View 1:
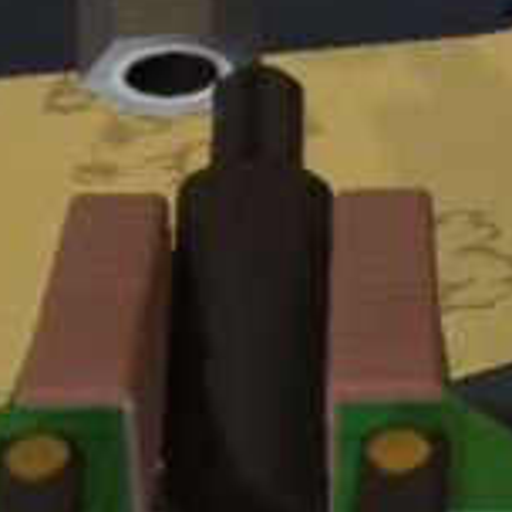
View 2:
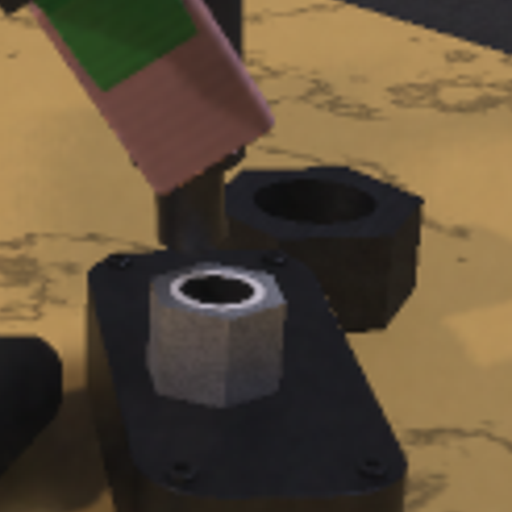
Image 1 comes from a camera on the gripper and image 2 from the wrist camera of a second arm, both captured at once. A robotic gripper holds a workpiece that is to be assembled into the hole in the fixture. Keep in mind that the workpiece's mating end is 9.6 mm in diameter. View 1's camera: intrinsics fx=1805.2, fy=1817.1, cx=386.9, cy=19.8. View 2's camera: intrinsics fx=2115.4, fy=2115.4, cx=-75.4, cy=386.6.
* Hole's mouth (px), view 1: (171, 74)
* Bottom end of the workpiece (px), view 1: (259, 81)
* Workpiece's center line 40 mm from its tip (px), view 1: (247, 450)
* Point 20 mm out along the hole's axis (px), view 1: (181, 251)
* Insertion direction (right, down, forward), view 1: [-0.11, -0.86, 0.50]
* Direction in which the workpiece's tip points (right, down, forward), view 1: [-0.02, -0.81, 0.58]
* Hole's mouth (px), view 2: (217, 290)
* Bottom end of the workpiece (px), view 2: (191, 244)
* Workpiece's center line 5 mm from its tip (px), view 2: (190, 212)
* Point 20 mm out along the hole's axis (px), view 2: (225, 150)
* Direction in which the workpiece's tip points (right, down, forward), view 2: [0.10, 0.85, 0.52]
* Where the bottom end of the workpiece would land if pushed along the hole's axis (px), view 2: (190, 264)
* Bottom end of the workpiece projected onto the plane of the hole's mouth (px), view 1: (257, 56)
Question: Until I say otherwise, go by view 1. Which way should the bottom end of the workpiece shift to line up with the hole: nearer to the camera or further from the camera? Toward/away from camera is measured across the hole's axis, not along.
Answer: Further
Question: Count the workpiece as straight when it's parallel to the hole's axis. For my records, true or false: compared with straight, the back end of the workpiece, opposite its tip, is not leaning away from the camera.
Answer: True
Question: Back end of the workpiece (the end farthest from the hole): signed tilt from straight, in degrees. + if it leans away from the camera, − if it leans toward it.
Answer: -5°
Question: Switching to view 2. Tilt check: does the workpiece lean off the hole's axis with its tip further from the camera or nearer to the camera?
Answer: Further
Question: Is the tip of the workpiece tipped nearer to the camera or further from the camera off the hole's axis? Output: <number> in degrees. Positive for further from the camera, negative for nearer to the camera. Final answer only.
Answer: 6
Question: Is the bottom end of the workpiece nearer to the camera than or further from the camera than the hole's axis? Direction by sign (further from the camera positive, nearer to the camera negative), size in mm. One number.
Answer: 8.6
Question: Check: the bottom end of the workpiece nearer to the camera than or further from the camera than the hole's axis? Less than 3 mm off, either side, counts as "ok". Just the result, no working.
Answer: Further
